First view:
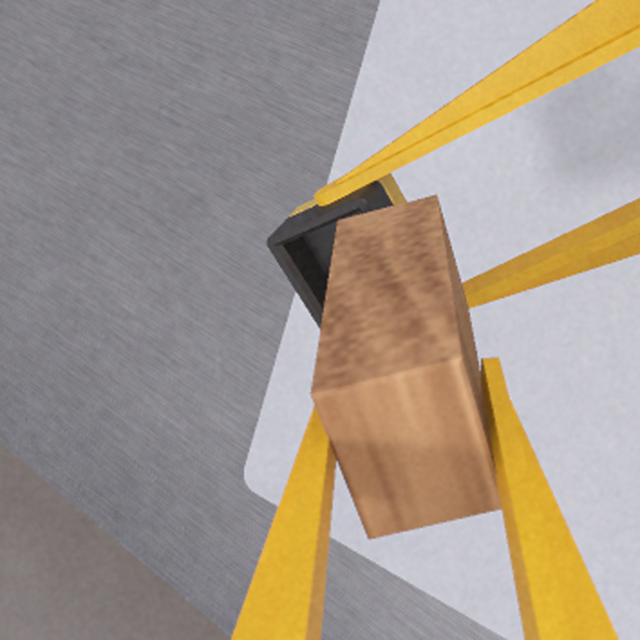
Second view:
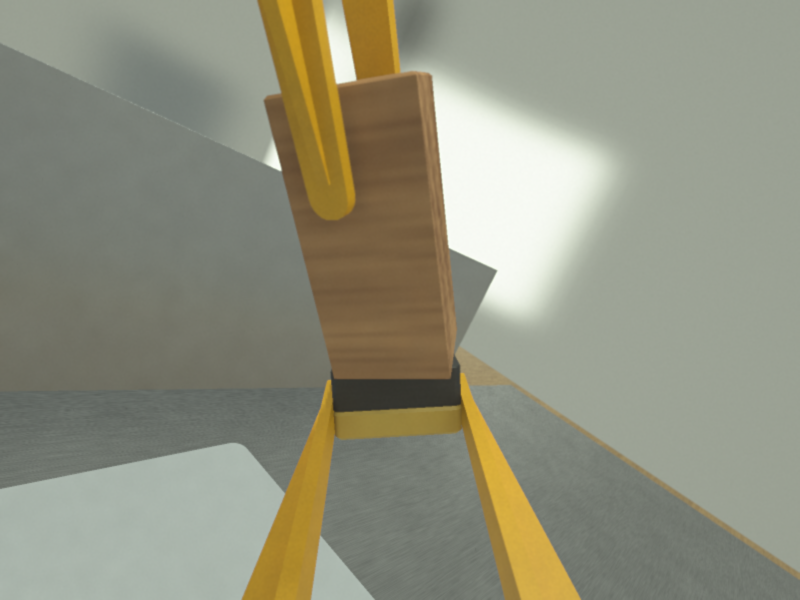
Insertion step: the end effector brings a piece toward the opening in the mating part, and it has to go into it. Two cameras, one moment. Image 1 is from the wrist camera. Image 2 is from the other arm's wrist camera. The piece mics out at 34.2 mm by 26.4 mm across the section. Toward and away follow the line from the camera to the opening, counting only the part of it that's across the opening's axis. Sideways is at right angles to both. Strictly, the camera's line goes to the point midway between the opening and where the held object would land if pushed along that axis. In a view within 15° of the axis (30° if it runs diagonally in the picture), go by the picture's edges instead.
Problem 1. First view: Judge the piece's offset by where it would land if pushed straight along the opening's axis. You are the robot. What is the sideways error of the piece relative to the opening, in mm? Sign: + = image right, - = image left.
+10.1 mm
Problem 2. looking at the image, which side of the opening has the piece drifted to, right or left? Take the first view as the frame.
right
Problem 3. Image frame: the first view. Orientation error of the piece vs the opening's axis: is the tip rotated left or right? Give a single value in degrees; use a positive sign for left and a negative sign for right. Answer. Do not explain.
13
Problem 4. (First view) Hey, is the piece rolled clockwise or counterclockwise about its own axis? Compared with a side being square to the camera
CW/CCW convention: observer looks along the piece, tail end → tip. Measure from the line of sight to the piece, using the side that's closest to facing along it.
counterclockwise
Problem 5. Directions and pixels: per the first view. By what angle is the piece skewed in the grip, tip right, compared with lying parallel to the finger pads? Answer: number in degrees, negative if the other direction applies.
0
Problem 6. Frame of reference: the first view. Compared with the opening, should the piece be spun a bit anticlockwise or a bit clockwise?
anticlockwise
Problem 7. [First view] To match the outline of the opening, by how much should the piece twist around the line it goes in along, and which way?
Anticlockwise, 14°.
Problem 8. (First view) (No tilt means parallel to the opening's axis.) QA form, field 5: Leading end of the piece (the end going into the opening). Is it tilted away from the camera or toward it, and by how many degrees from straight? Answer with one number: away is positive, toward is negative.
10°
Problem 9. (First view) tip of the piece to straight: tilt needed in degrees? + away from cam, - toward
-10°
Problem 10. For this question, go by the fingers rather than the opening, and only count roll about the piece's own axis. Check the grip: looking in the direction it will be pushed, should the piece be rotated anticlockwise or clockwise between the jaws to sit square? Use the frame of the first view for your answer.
It should be rotated clockwise between the jaws.
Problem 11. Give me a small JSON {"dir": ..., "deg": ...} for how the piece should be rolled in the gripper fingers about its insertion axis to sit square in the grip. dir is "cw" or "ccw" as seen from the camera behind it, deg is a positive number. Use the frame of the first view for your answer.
{"dir": "cw", "deg": 13}
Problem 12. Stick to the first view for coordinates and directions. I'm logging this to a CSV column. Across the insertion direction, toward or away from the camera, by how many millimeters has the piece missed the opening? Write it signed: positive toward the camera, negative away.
19.3
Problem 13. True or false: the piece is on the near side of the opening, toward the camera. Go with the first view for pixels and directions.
True
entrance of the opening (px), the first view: (349, 282)
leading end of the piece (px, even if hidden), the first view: (405, 263)
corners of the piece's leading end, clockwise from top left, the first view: (341, 221), (434, 196), (464, 304), (377, 325)
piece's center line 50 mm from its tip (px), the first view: (409, 370)
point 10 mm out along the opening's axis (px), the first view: (337, 300)
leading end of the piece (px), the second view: (399, 354)
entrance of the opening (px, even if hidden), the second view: (394, 354)
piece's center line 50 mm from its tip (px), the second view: (372, 195)
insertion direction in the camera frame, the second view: [0.05, 0.98, 0.17]
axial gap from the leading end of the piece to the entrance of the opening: 6.4 mm
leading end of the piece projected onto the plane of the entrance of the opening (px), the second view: (400, 374)
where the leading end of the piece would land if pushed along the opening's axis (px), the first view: (411, 252)
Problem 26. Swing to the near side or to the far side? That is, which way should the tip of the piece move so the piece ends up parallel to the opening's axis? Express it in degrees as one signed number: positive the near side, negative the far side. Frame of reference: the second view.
16
